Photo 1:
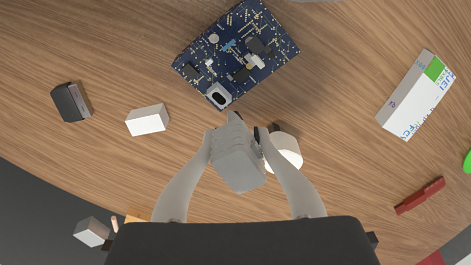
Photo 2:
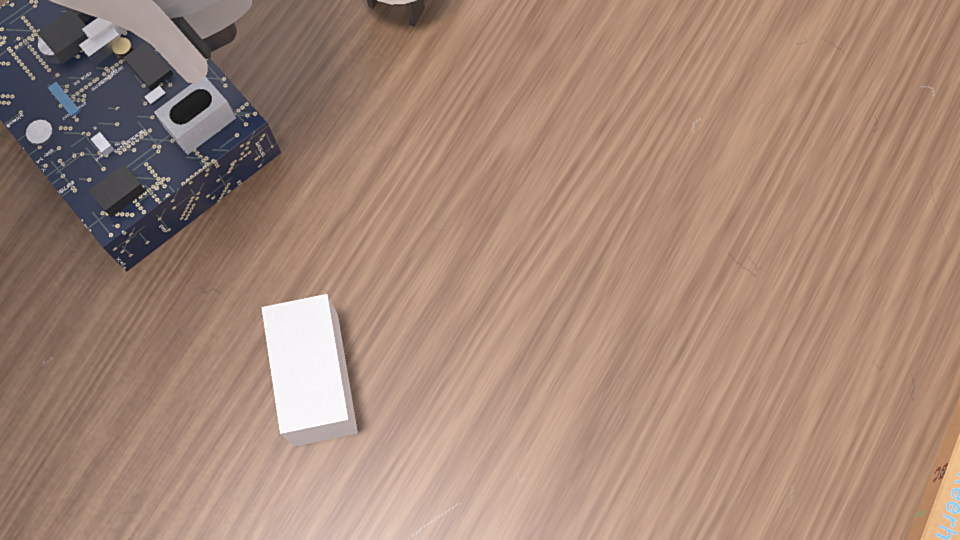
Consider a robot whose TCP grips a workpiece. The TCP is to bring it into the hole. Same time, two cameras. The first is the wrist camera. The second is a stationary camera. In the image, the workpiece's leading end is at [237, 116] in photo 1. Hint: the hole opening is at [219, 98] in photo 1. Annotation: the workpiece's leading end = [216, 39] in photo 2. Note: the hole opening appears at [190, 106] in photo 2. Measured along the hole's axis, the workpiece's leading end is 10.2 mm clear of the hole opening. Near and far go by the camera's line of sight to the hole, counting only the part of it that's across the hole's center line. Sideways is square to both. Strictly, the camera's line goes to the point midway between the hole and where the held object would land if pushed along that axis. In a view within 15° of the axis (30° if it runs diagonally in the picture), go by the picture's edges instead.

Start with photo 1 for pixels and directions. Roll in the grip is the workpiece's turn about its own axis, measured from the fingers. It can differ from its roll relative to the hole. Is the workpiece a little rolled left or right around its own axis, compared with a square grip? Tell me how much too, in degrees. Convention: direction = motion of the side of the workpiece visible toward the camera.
left, 28°

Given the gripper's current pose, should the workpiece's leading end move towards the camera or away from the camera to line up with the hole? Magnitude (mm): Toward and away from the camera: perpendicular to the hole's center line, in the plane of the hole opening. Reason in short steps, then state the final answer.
Photo 1: tip at [237, 116], hole at [219, 98]
Photo 2: tip at [216, 39], hole at [190, 106]
Let g be the gap along the axis, d the offset away from photo 1's camera, and s the offset to the right in photo 1
s ≈ 12.3 mm
In photo 1 it looks 10.8 mm out along the axis: 0.48 g + 0.87 d - 0.06 s = 10.8
In photo 2 it looks 10.5 mm out along the axis: 0.51 g - 0.47 d + 0.72 s = 10.5
Solving: g = 10.2 mm, d = 7.6 mm
Final answer: towards, 7.6 mm

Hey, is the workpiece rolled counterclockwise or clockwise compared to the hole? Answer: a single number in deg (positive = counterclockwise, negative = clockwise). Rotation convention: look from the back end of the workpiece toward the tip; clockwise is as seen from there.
-11

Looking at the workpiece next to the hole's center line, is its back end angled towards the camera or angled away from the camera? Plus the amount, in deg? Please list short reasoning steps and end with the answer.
If it were straight, the workpiece would be seen about 33° from end-on
It's seen about 33° from end-on
Its back end leans 33 - 33 = 0°
Final answer: 0°
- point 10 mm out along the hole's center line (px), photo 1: [218, 106]
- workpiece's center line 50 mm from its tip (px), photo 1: [239, 170]
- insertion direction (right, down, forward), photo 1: [-0.02, -0.59, 0.81]
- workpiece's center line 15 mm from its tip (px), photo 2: [200, 5]
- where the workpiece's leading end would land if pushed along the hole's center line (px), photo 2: [227, 61]
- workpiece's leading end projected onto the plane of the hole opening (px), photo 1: [236, 108]
